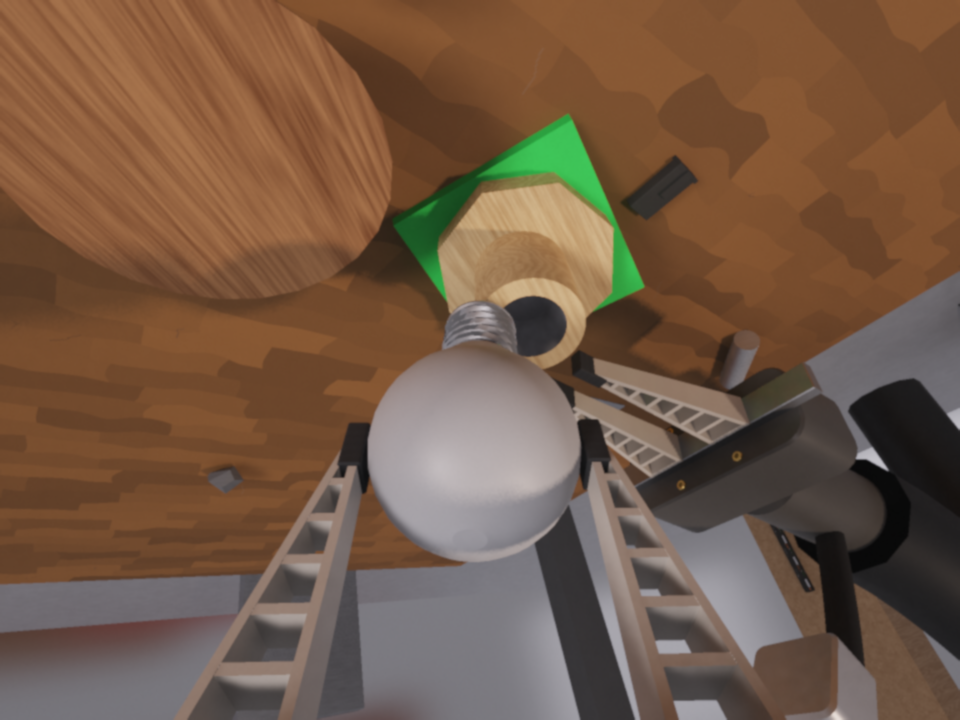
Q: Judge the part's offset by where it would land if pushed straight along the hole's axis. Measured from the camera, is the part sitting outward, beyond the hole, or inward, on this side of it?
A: Inward
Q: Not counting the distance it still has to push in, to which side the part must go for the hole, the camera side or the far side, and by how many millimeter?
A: To the far side, 2.7 mm.
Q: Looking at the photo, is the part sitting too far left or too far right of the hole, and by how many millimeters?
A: Too far left, 18.1 mm
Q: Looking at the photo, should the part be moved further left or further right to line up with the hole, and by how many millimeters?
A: Further right, 18.1 mm
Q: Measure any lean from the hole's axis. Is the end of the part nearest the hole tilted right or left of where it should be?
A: right
